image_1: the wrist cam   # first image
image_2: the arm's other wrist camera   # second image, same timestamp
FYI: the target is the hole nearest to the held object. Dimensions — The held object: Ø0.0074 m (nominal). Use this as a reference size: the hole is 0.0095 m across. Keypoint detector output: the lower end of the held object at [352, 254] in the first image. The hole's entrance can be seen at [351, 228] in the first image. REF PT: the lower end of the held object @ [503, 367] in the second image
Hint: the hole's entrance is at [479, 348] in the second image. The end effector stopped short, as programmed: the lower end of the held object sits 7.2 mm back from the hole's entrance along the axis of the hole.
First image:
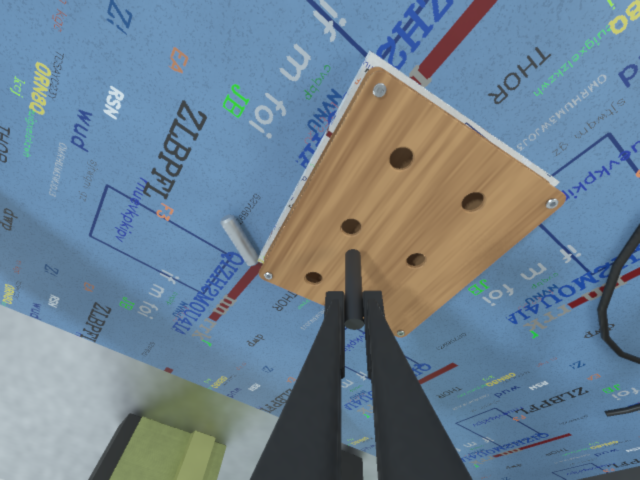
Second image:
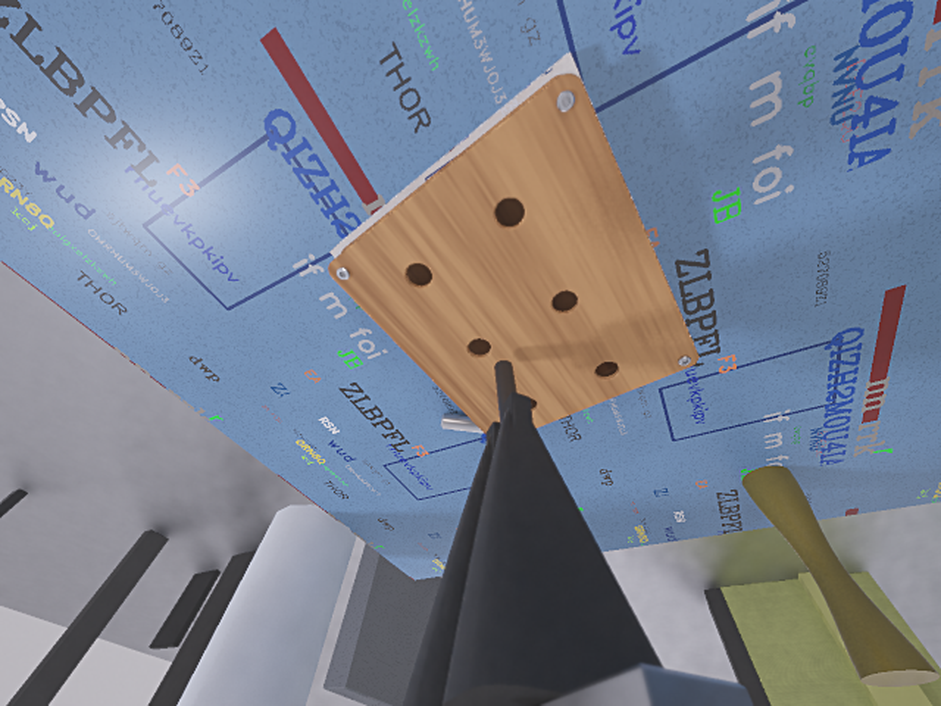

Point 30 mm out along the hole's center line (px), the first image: [351, 269]
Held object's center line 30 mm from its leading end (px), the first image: [353, 306]
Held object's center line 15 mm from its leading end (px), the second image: [507, 394]
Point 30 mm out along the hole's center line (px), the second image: [475, 400]
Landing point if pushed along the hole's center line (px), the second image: [503, 356]
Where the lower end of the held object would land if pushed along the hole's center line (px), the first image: [352, 245]
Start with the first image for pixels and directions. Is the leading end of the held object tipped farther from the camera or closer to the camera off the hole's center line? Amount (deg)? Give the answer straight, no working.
Closer, 5.5 degrees
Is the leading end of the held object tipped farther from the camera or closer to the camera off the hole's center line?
Closer
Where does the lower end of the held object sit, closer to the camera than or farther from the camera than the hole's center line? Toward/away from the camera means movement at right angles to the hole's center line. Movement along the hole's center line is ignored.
Farther
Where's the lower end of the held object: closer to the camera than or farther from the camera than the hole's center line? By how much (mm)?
Farther, 10.4 mm
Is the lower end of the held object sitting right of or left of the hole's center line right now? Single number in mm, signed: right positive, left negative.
0.6
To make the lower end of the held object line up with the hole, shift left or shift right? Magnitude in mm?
Left, 0.6 mm
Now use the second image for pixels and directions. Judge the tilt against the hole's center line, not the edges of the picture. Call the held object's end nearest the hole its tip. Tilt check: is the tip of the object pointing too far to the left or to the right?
left
